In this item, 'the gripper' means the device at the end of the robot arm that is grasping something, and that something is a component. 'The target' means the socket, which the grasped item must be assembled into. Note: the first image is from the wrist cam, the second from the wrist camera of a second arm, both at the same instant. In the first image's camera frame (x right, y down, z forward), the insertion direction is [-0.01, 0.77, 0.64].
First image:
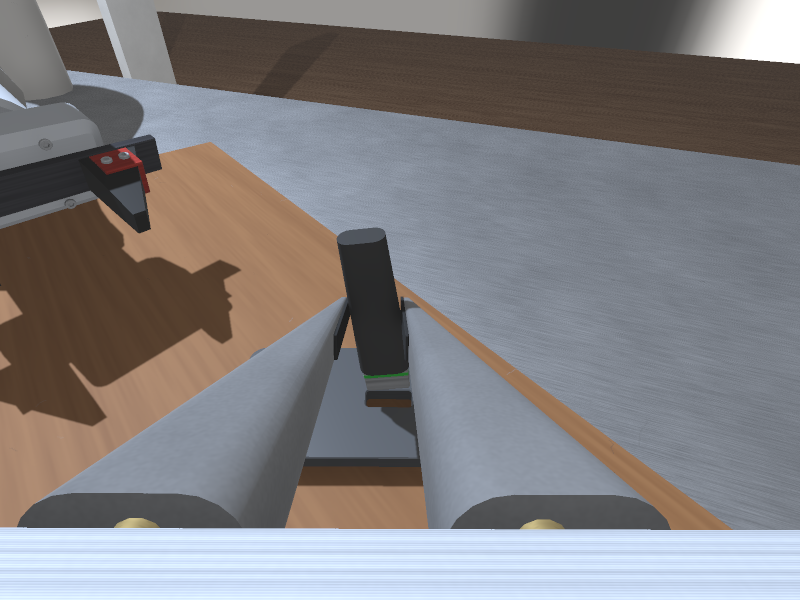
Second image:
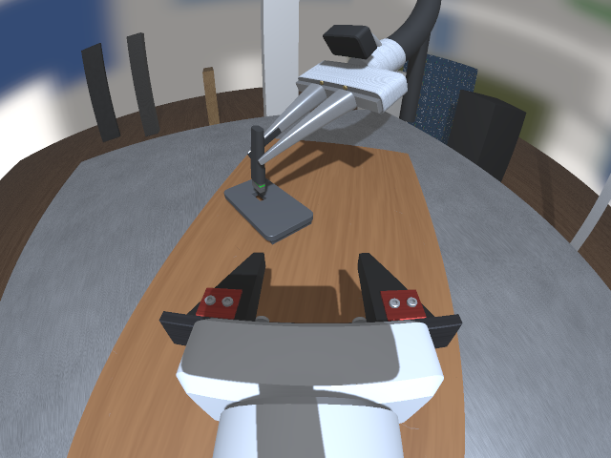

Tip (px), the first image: (388, 383)
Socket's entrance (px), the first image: (389, 398)
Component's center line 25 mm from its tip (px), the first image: (380, 338)
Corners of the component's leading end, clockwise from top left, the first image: (368, 379), (408, 376), (409, 387), (368, 390)
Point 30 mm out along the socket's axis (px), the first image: (390, 345)
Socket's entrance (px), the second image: (259, 195)
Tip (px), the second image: (258, 188)
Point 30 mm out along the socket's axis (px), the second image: (256, 170)
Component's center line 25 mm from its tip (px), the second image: (257, 168)
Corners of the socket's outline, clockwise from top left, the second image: (251, 193), (257, 190), (267, 198), (260, 201)
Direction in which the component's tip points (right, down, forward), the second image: [-0.10, 0.67, 0.73]
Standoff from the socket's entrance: 9.2 mm
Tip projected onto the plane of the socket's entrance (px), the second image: (259, 195)
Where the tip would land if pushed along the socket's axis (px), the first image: (388, 398)

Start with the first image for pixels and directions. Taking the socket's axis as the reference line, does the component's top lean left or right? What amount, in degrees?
7° left

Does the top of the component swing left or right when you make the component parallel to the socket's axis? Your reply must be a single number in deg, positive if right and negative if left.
7

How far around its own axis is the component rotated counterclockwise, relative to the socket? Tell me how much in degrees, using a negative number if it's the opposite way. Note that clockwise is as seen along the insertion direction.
0

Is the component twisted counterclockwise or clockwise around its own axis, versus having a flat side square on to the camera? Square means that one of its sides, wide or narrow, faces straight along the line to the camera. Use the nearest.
Clockwise
